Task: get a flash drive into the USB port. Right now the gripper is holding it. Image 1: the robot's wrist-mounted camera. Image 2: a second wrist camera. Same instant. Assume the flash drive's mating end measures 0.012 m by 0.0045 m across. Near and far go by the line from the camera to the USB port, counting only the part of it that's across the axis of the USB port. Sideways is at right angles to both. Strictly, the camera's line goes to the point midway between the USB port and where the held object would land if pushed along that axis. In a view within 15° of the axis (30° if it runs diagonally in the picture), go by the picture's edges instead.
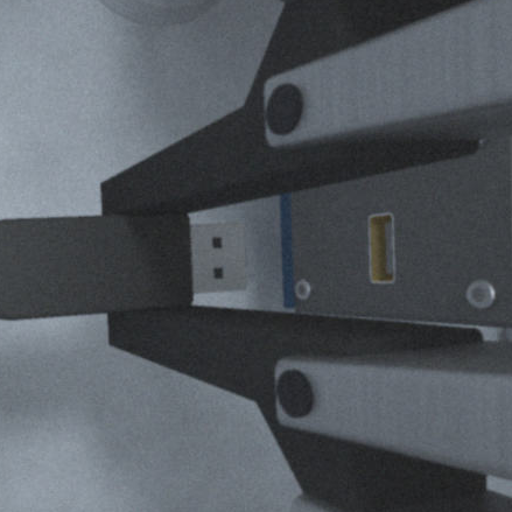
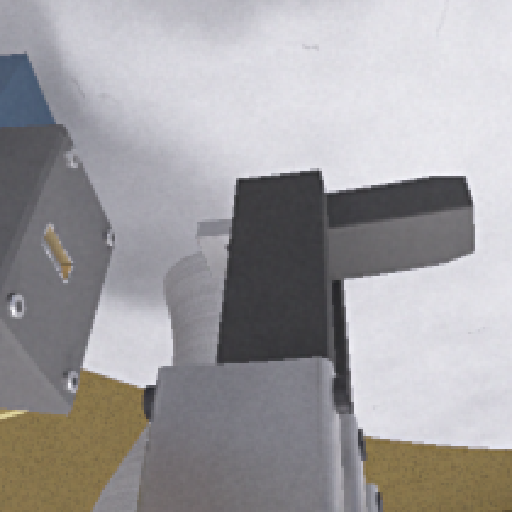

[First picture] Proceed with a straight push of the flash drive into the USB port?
Yes. It's lined up and straight, so push it straight in.
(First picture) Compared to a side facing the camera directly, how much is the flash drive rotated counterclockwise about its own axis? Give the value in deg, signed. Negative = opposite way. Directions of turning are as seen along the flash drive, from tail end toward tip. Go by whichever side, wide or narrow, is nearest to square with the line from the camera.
+0.1
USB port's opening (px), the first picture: (381, 248)
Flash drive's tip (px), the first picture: (239, 256)
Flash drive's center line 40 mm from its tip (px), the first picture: (24, 269)
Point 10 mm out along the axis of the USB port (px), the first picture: (337, 251)
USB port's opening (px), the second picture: (57, 253)
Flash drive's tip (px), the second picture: (205, 249)
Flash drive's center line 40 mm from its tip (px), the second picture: (418, 224)
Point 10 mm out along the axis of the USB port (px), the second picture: (102, 253)
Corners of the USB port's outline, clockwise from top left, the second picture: (49, 223), (71, 264), (65, 282), (42, 242)
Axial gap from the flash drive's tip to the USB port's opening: 30.9 mm
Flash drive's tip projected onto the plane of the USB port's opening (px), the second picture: (57, 254)
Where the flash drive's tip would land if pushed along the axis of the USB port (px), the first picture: (382, 248)
